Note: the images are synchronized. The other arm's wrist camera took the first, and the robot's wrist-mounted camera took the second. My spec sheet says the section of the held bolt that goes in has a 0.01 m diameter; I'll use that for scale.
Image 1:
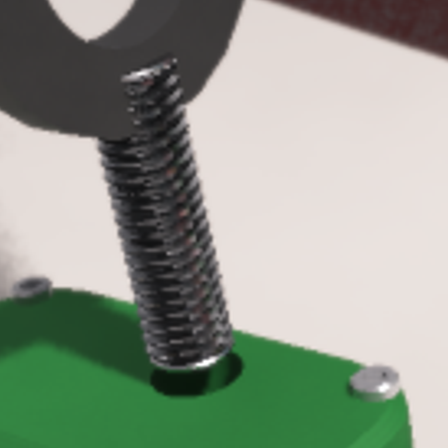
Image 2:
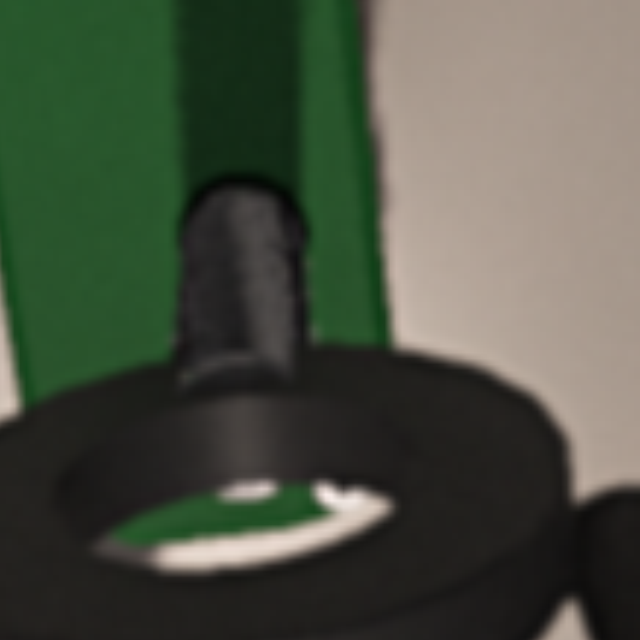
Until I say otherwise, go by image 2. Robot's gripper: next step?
It's lined up and straight, so guide it straight in.

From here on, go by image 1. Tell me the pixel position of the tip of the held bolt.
(192, 350)

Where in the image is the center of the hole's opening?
(196, 372)

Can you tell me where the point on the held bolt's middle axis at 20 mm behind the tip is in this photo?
(154, 187)

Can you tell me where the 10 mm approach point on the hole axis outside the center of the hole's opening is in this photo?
(179, 294)

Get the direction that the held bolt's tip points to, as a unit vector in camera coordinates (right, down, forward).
[0.11, 0.82, 0.56]

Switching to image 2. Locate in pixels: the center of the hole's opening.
(243, 235)

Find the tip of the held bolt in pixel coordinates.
(243, 248)

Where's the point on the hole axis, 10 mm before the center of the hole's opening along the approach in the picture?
(243, 279)

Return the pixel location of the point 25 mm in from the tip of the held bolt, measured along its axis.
(242, 374)

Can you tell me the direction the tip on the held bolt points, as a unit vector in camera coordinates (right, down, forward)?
[0.00, -0.24, 0.97]

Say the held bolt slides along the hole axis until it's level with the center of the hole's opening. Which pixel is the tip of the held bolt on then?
(243, 235)

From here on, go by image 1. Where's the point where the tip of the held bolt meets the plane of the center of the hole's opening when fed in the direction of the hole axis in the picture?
(197, 372)

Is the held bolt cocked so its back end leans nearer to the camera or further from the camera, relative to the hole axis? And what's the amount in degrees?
Nearer, 0.2°

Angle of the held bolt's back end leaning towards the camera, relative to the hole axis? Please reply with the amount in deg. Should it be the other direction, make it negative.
0.2
